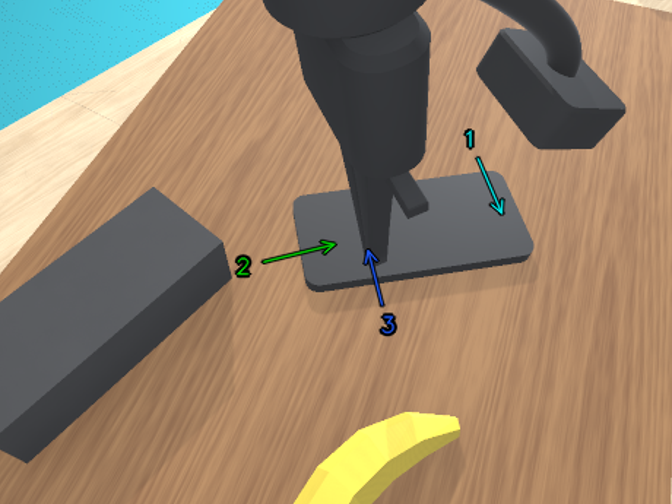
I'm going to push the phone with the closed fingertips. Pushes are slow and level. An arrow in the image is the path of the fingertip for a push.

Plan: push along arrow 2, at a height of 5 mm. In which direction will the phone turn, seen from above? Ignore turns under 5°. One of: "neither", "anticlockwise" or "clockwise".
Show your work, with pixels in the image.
The push goes from (263, 261) to (334, 244).
In the image, it goes mostly right.
The center of mass is at (409, 228).
The push's line passes through the center of mass.
Pushing right, through the center of mass, slides it with almost no turn.
Answer: neither
